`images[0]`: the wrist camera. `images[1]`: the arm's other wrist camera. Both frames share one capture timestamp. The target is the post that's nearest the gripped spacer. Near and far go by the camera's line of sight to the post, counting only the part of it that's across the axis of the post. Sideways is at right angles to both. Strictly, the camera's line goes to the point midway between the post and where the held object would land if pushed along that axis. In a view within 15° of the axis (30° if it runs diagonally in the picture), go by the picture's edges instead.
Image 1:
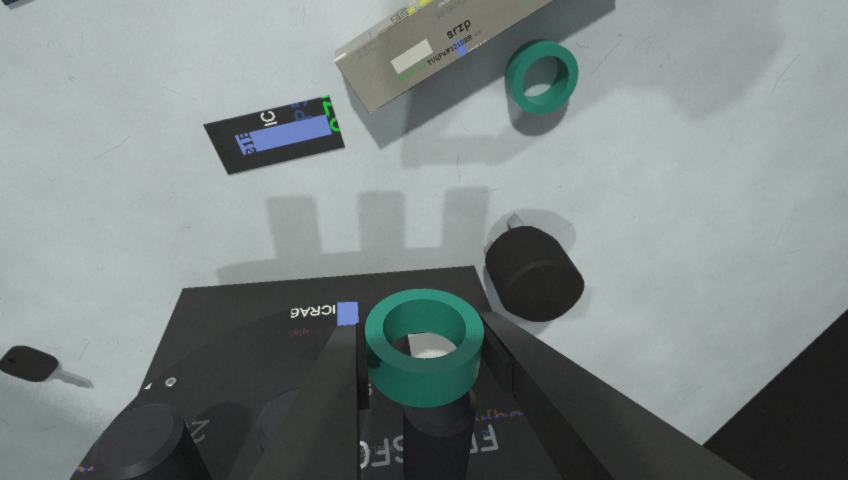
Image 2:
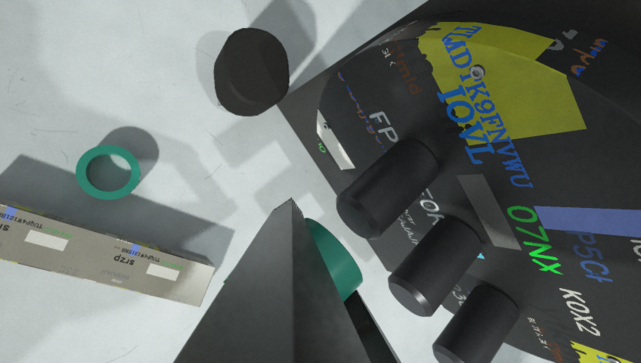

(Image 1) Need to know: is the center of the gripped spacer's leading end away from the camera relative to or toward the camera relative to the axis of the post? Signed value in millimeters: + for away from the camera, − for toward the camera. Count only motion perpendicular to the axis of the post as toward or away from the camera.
3.2
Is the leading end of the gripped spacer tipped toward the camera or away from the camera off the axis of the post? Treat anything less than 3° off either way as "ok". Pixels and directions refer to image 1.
ok
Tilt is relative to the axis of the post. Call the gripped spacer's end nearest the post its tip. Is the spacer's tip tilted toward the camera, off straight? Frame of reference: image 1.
Yes.
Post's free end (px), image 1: [440, 398]
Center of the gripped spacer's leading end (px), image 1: [423, 360]
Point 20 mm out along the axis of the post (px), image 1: [443, 350]
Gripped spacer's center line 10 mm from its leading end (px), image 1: [424, 334]
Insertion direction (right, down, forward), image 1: [-0.03, 0.82, 0.57]
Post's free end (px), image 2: [353, 220]
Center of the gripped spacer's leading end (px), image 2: [331, 250]
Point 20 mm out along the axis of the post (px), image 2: [314, 258]
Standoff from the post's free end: 12.0 mm
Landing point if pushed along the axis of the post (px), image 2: [353, 229]
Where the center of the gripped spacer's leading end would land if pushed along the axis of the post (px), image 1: [422, 387]
